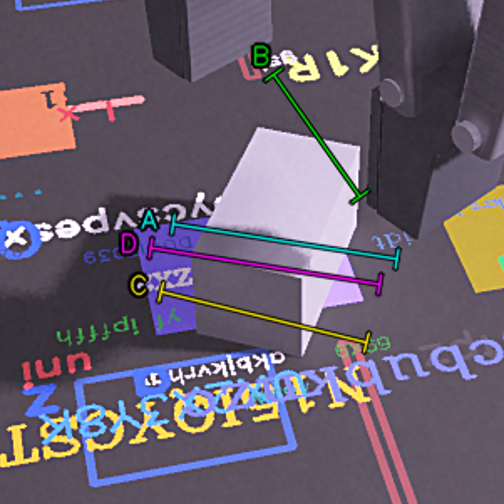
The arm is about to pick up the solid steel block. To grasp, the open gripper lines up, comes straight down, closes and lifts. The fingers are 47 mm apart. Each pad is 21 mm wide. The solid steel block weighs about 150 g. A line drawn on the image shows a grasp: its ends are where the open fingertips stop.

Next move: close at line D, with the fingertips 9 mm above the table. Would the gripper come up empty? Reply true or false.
false
